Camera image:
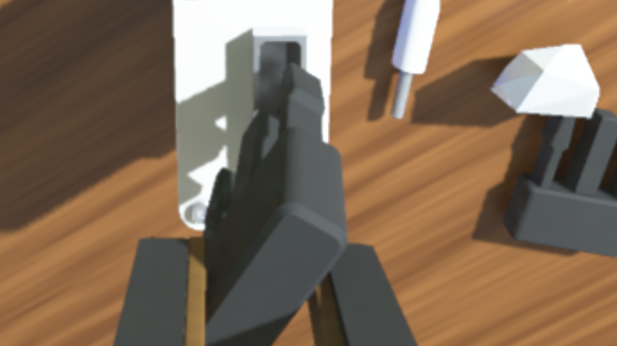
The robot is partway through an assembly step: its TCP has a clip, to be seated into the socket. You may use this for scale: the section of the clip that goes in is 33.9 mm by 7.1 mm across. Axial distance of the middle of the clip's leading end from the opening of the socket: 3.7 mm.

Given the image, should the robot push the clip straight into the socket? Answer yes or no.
No. Swing the clip's rear end 7° right, pivoting on its leading end. Roll it 30° counterclockwise, as seen from its rear end. Move the clip 0.0029 m right and 0.0006 m away from the camera. Then guide it straight in.
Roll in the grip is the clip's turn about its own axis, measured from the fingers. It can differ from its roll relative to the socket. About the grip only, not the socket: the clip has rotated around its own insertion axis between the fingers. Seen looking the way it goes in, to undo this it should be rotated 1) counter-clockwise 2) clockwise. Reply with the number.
1
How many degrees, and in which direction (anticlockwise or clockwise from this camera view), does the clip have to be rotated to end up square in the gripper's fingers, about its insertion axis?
27°, anticlockwise
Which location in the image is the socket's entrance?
x=279, y=121
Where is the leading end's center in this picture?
x=266, y=130
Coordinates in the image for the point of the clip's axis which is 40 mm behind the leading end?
x=250, y=277
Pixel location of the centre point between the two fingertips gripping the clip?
x=254, y=254
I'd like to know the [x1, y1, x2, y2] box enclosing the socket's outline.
[259, 40, 301, 196]
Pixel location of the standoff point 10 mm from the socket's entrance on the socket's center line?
x=284, y=148
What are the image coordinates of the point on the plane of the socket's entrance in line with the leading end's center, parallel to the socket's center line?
x=265, y=120
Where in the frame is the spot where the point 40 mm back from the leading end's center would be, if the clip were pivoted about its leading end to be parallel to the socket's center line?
x=287, y=279
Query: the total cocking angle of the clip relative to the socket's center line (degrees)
8°
